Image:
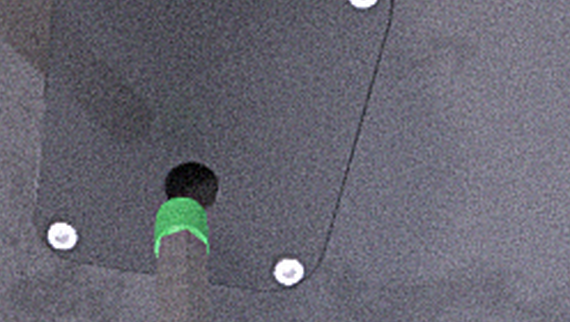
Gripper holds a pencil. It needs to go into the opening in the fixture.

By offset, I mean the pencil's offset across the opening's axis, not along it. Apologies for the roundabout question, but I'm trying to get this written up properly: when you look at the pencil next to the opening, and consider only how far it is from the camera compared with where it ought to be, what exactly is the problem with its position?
It's too close to the camera
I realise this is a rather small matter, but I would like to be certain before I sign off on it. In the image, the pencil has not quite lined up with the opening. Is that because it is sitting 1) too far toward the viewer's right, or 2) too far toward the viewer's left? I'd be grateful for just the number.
2
